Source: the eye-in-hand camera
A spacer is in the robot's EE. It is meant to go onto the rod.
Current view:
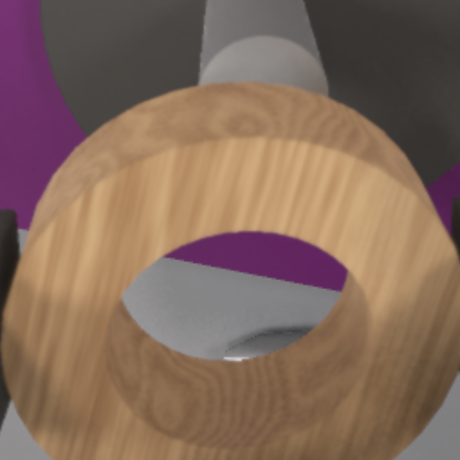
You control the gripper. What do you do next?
Swing the spacer's tail end 3.1° left and 2.7° toward the camera, pivoting on its leading end. Move the spacer 6 mm right and 15 mm toward the camera. Then slide it straight on.

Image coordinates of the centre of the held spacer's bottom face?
(234, 265)

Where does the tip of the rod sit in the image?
(263, 97)

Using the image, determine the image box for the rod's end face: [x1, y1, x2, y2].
[198, 36, 328, 156]

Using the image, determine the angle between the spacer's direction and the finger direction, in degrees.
4.6°

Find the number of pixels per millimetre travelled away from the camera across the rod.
5.0

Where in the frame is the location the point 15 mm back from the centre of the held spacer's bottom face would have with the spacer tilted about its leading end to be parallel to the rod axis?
(235, 339)

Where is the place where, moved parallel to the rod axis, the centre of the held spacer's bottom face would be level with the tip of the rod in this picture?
(233, 172)
